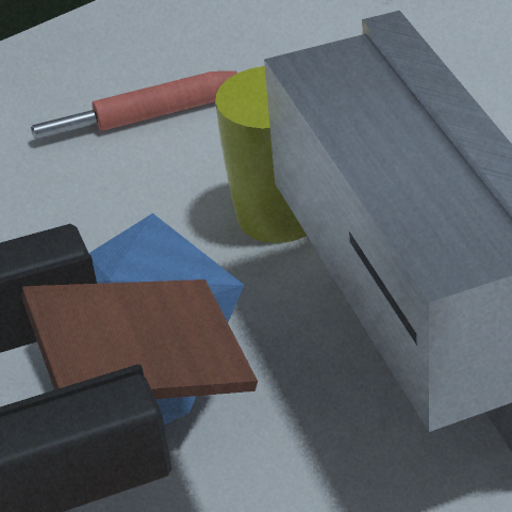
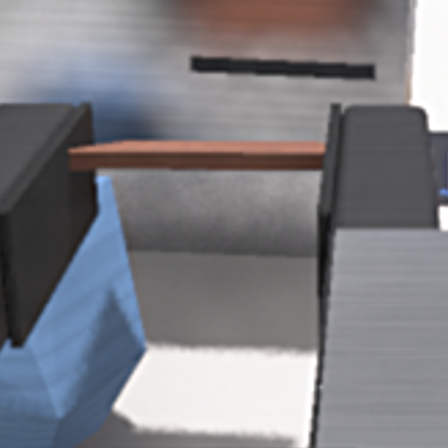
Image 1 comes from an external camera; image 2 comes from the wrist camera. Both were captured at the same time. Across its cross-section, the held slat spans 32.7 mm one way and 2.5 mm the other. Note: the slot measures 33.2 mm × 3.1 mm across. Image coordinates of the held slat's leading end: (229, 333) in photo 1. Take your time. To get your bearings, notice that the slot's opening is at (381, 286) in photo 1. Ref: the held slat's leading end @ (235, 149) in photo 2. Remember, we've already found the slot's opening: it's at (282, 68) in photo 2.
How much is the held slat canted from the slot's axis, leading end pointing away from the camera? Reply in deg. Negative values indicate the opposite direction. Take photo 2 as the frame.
16
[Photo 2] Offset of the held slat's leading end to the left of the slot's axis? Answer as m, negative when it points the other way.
0.0036
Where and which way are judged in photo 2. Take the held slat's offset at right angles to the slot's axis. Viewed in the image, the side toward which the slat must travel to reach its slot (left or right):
Right
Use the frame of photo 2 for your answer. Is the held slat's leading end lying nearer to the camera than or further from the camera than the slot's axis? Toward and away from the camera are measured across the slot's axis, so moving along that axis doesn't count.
further
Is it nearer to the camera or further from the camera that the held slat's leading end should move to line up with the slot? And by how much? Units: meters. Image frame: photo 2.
nearer, 0.0060 m
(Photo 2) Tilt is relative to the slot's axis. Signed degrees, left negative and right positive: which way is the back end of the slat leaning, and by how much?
-6°
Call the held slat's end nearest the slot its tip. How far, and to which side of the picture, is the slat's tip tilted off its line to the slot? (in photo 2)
6° to the right
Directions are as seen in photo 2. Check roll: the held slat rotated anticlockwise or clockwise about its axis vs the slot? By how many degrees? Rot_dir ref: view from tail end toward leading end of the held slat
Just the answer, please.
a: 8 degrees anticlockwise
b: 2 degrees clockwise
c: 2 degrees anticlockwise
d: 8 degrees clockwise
c
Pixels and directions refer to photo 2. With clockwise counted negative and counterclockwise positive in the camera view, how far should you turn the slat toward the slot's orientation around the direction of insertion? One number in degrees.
-2°
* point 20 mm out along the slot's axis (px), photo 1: (287, 316)
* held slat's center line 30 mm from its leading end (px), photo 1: (77, 341)
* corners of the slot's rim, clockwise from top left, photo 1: (349, 230), (416, 334), (417, 345), (349, 242)
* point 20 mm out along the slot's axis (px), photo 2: (273, 101)
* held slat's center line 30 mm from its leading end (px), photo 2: (205, 158)
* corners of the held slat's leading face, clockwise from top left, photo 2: (131, 140), (338, 141), (338, 157), (131, 156)
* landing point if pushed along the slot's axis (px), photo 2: (254, 92)
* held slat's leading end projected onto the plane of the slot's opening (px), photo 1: (372, 288)
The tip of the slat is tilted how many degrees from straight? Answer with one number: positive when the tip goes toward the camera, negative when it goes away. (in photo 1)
-11°
